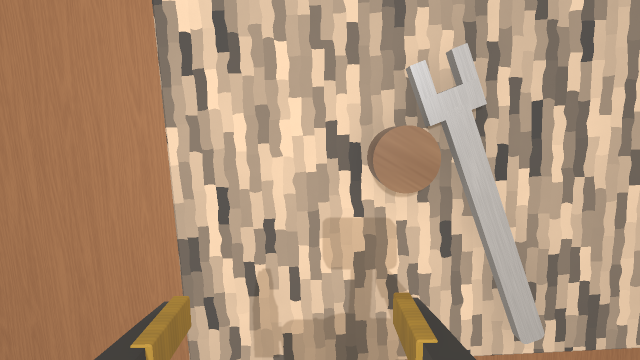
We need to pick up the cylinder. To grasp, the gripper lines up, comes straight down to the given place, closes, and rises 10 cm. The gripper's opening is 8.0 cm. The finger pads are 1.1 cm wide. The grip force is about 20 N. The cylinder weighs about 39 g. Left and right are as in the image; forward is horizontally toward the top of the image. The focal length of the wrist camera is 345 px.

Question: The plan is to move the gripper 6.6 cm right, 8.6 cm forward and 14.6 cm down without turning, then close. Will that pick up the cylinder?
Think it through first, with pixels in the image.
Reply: Open fingertips: (336, 111) and (437, 110)
Their height above the table: 1.8 cm
Way in: clear.
Between the pads: nothing. They close 0.6 cm to the side of it.
Answer: No

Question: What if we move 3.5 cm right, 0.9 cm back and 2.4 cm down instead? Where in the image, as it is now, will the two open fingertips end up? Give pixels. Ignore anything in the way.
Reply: (285, 302) and (454, 299)

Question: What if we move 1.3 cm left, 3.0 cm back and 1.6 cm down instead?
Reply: (178, 356) and (355, 353)
